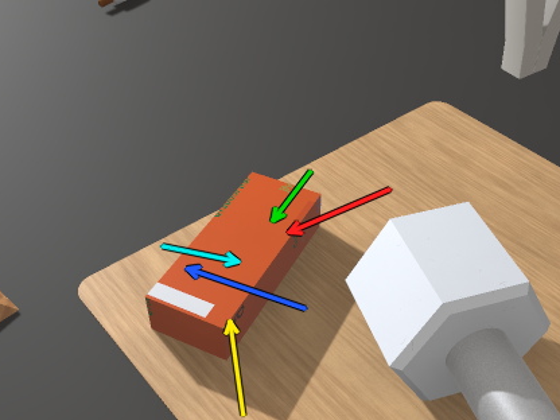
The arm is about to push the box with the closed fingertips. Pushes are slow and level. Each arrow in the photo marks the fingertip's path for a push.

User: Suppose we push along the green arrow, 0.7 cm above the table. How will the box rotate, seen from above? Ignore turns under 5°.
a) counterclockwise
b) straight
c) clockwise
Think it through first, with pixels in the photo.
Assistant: The push goes from [310, 171] to [273, 220].
In the photo, it goes mostly down.
The center of mass is at [240, 258]. Projected to the push's height, it's at [240, 263].
The push's line passes through the center of mass.
Pushing down, through the center of mass, slides it with almost no turn.
Answer: b
